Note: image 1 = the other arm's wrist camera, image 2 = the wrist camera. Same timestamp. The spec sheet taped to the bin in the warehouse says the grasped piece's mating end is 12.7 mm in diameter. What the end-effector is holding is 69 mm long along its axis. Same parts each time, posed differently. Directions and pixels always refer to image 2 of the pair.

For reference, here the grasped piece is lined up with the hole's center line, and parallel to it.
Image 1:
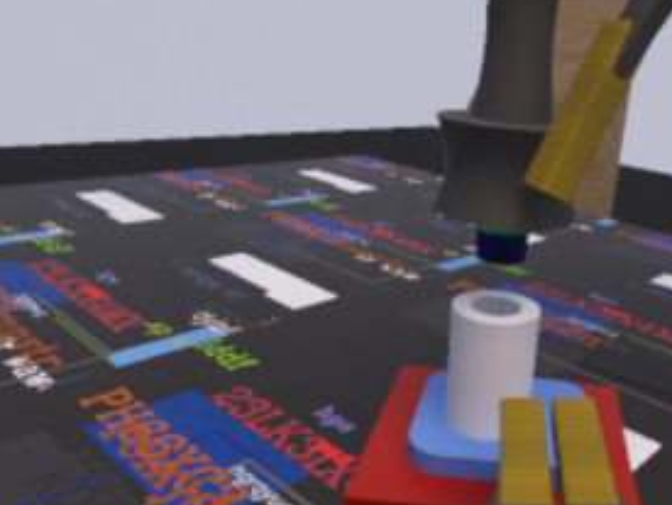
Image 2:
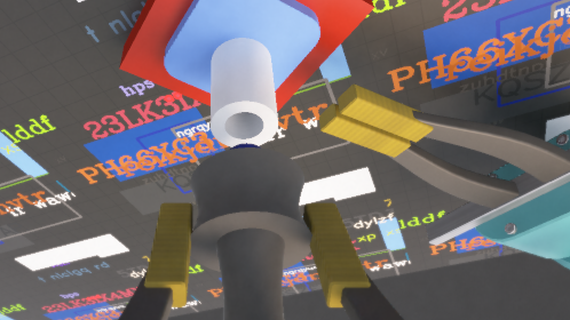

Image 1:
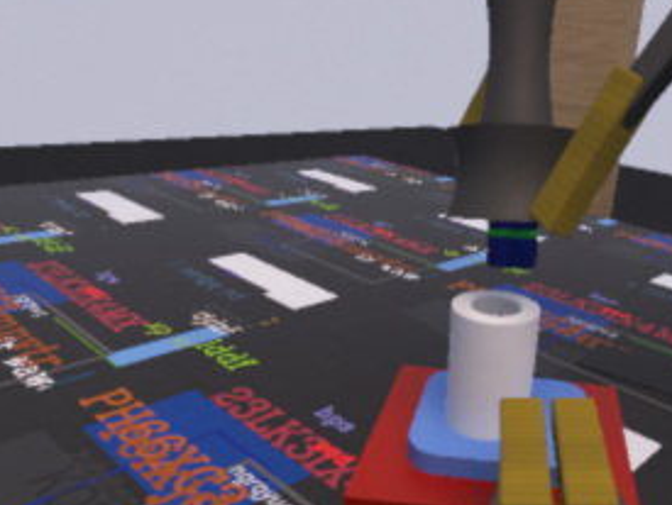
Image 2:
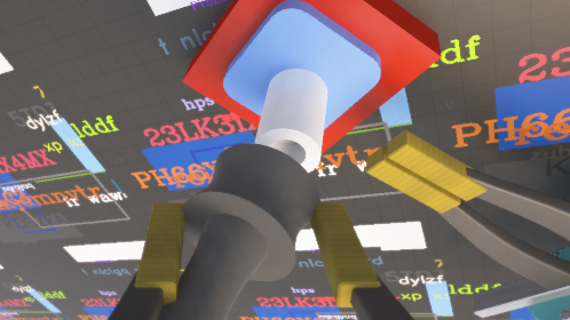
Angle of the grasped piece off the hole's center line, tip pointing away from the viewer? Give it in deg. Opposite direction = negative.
3

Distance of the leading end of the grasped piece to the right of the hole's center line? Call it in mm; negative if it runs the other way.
-2
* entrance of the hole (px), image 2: (286, 153)

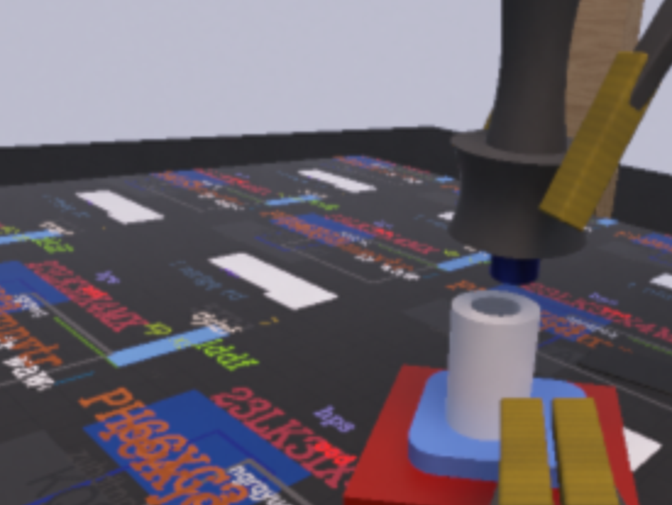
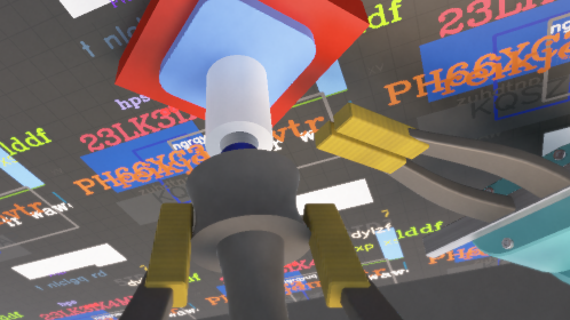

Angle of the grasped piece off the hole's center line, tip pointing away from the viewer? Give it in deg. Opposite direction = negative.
-2

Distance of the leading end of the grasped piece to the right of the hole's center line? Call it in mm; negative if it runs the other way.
0
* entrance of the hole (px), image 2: (239, 144)

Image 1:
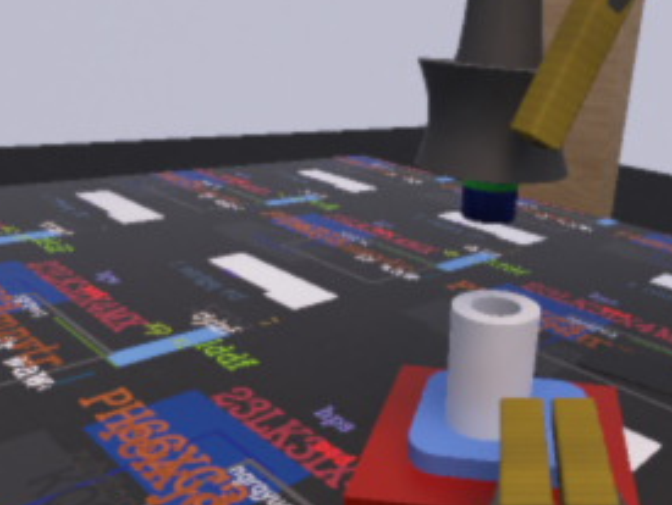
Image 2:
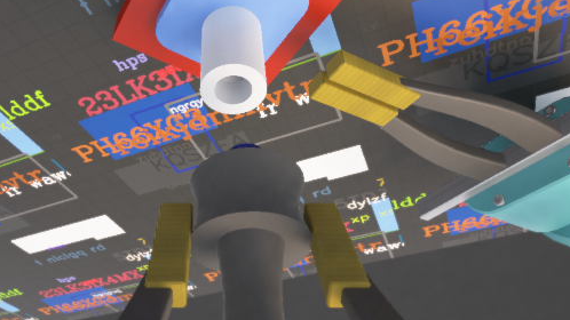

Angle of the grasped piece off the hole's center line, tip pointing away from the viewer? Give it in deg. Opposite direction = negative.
0

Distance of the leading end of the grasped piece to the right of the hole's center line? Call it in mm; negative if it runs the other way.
3
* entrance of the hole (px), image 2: (233, 90)

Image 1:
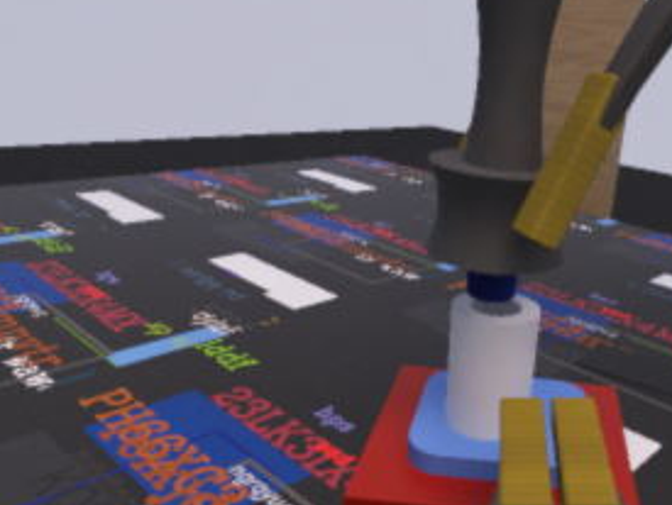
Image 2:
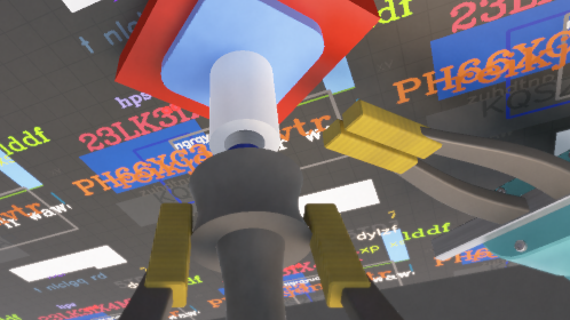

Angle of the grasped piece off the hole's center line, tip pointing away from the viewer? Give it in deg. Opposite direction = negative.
0

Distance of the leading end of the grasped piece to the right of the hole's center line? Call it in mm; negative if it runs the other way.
0
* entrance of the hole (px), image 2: (244, 144)

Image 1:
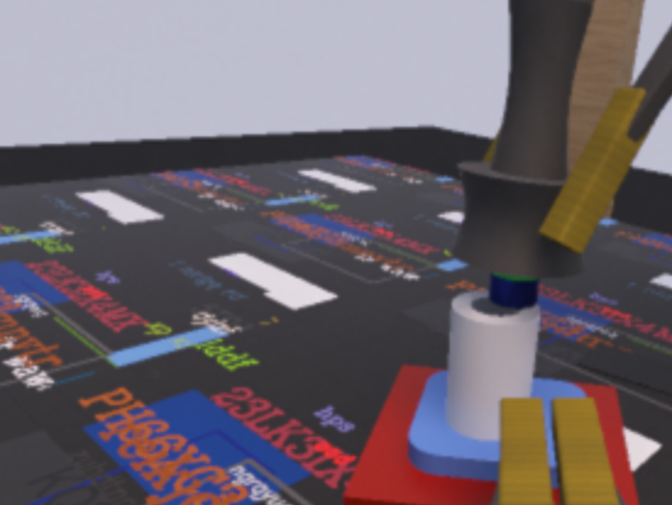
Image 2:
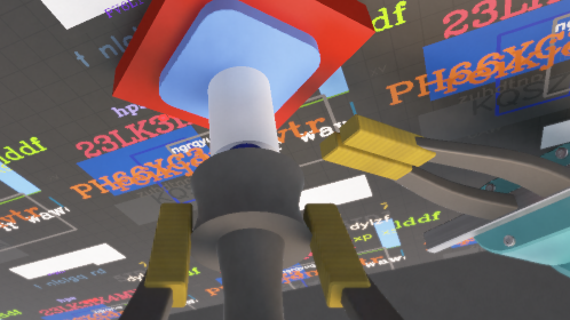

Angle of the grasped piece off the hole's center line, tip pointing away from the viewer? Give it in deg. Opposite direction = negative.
3
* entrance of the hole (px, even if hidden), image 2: (245, 162)
